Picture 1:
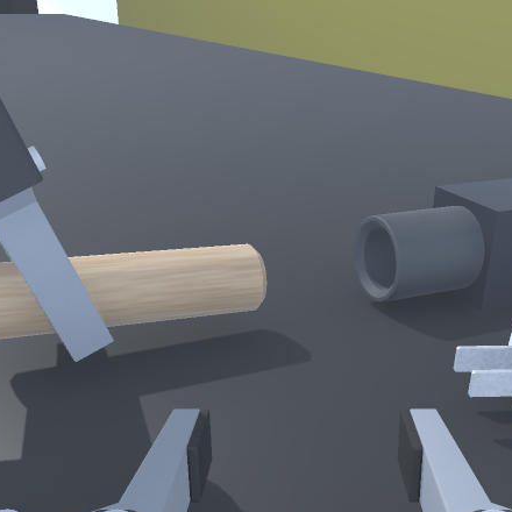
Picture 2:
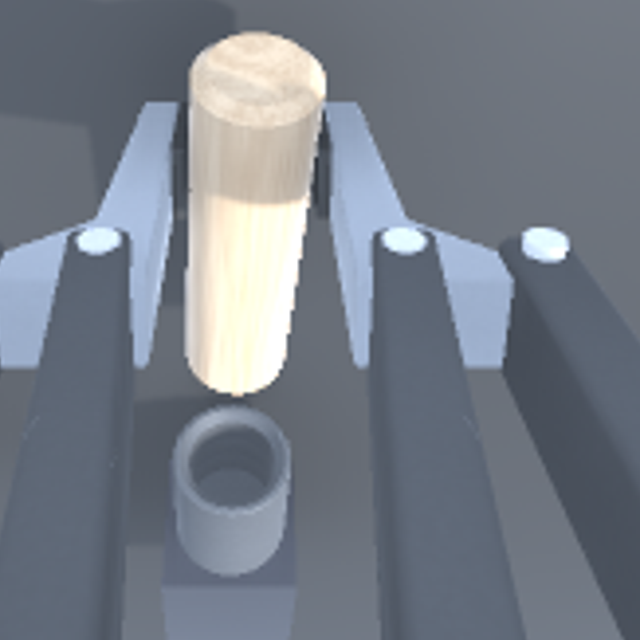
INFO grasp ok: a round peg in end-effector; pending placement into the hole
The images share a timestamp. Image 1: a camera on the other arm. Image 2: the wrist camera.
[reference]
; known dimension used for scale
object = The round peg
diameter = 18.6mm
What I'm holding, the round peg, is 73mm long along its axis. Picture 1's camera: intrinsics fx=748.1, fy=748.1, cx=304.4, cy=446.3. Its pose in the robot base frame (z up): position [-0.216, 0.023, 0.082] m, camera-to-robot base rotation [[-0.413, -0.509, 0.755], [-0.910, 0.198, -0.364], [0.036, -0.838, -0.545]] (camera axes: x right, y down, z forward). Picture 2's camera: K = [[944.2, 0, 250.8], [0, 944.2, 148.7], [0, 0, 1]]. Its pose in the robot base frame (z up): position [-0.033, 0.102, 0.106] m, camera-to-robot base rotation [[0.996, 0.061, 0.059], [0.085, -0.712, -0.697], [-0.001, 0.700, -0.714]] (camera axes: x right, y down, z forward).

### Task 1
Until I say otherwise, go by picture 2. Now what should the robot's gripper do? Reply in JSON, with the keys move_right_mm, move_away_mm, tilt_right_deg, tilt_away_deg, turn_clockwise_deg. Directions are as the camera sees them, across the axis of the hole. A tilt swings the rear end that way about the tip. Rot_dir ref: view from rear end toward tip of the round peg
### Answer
{"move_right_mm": 0.0, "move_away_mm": 0.1, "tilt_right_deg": -2, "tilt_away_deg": 2, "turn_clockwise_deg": 0}
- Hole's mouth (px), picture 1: (374, 259)
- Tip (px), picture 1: (256, 276)
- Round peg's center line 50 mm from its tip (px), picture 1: (79, 293)
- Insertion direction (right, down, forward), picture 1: [0.88, -0.23, 0.41]
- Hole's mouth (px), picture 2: (232, 456)
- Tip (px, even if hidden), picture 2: (235, 355)
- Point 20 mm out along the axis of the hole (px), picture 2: (233, 409)
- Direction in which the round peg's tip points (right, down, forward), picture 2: [-0.06, 0.69, 0.73]
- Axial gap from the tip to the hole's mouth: 40.2 mm
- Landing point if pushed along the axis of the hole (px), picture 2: (232, 457)
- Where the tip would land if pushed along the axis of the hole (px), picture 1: (374, 259)

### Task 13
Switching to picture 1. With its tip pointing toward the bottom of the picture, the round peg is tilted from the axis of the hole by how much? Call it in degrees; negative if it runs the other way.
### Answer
3
